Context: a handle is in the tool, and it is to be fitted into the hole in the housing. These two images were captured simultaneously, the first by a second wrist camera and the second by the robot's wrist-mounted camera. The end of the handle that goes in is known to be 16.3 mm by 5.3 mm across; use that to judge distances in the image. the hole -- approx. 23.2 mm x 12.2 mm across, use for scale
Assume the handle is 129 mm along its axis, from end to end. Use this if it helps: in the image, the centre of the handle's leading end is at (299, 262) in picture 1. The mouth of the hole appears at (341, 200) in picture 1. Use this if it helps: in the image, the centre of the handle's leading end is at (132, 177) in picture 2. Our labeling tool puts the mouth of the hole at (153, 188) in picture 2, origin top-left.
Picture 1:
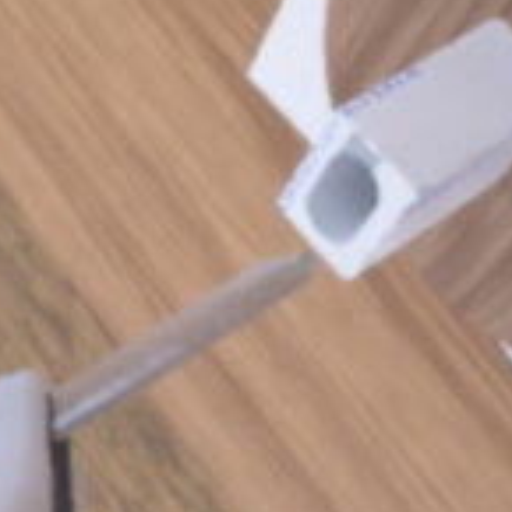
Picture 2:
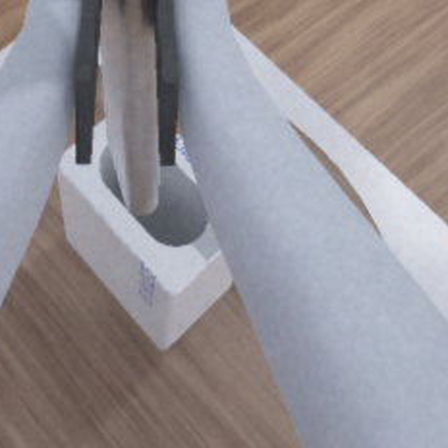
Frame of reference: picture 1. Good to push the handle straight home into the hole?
No. Tilt the handle's tail end 3° nearer to the camera, pivoting on its leading end. Roll it 26° anticlockwise, as seen from its tail end. Move the handle 5.3 mm toward the top of the picture. Then slide it straight in.
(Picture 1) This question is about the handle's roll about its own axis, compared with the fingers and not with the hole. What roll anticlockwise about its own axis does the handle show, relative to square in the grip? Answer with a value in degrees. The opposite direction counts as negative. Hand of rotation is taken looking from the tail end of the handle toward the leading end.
+16
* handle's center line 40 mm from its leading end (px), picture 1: (117, 377)
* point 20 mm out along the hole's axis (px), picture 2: (157, 145)
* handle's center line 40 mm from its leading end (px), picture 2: (128, 52)
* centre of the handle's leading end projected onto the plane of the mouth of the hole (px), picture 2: (131, 209)
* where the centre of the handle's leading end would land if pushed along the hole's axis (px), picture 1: (362, 222)
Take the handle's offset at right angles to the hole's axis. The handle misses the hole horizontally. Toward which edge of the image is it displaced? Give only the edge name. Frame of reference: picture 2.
left
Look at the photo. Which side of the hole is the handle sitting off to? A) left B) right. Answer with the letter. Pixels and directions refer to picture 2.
A
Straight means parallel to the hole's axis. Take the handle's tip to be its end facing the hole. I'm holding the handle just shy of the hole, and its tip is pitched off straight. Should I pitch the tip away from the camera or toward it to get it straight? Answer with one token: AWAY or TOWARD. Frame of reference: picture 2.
AWAY
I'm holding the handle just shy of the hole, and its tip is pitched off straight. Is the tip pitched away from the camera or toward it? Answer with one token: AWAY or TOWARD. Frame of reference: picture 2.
TOWARD
